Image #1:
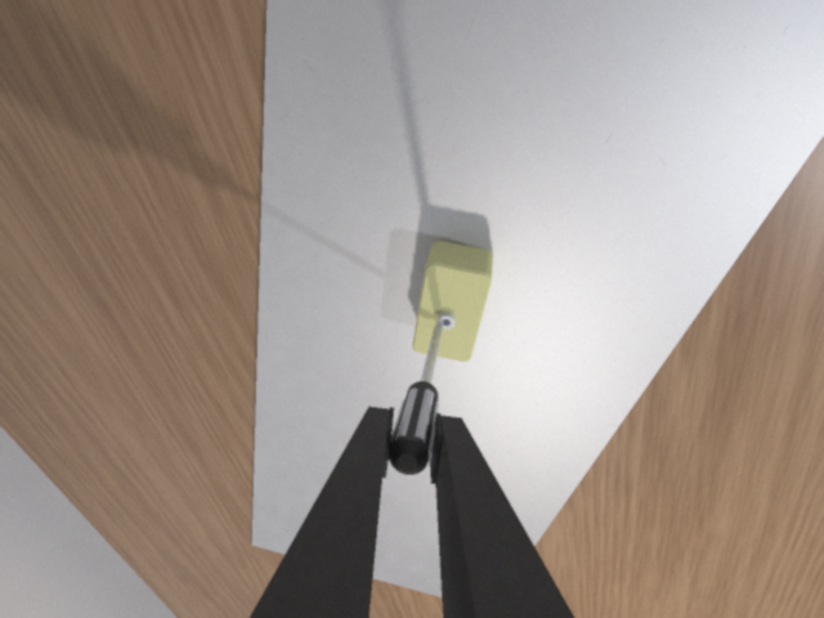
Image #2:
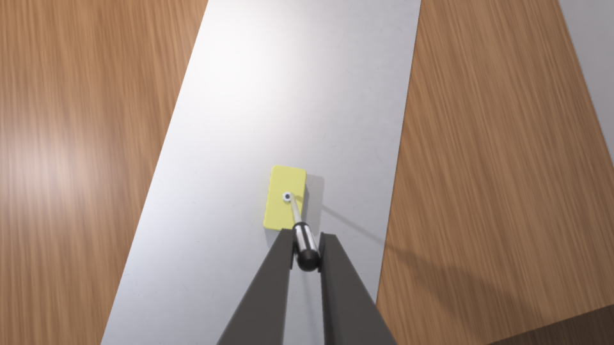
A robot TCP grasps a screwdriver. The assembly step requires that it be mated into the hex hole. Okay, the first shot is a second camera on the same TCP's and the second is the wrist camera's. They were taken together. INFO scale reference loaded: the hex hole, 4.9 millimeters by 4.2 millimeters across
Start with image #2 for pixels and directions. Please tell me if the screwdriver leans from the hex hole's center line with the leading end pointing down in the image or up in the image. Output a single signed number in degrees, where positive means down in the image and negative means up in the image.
-20
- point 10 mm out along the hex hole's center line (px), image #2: (288, 195)
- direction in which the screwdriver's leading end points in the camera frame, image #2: [-0.12, -0.19, 0.97]
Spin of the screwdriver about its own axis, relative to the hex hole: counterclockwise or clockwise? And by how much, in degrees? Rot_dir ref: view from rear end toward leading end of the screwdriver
Unclear from this view: somewhere between 11 degrees clockwise and 33 degrees counterclockwise. A closer look or another angle would help.
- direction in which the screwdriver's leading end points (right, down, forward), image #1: [0.12, -0.27, 0.96]
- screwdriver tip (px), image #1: (438, 325)
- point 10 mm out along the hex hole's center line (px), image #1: (443, 334)
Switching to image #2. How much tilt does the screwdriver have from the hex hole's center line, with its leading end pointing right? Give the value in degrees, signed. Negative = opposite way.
2
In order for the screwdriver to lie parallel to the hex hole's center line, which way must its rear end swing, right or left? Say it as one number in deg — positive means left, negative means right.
-2
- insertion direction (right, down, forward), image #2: [-0.16, 0.16, 0.97]
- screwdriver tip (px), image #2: (291, 195)
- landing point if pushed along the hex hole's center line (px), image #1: (439, 323)
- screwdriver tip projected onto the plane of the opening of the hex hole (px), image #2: (291, 195)
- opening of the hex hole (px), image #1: (446, 322)
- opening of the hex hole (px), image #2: (287, 196)
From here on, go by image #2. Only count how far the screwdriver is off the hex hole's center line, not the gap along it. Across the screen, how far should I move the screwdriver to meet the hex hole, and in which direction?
3.6 mm to the left
